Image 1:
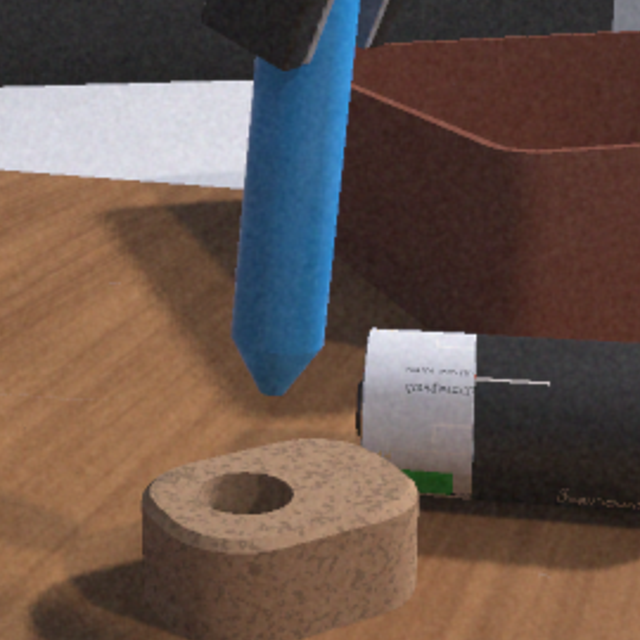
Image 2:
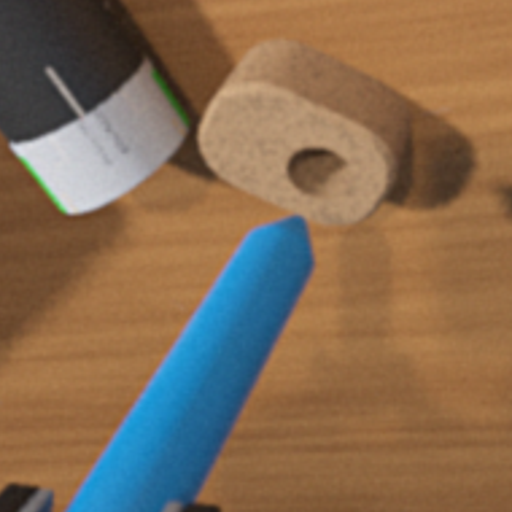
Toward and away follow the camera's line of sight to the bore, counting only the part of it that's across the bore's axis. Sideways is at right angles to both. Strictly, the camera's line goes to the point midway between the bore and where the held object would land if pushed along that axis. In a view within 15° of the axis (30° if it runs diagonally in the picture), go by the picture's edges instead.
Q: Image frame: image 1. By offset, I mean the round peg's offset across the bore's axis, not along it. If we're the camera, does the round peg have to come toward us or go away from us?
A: away from us

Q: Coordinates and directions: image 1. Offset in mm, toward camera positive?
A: 5 mm

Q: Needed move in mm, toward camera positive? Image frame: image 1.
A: -5 mm

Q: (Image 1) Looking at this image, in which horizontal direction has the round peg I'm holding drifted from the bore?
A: To the right.

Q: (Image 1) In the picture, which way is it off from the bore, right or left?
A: right

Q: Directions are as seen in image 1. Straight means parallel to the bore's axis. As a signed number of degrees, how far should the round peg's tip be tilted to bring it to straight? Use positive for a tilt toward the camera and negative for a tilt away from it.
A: -2°

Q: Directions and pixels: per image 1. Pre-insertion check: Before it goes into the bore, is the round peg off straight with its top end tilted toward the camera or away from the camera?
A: Its top end is tilted 2° away from the camera.

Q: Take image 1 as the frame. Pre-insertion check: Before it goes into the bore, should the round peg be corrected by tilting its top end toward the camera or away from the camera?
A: Its top end should be tilted 2° toward the camera.

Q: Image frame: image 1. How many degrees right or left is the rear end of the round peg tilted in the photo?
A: 6° right.

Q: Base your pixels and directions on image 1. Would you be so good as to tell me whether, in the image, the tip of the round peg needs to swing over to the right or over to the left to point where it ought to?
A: It needs to swing 6° over to the right.

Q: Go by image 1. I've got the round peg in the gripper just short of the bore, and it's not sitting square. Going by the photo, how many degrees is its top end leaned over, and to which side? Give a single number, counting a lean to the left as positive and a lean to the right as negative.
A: -6°
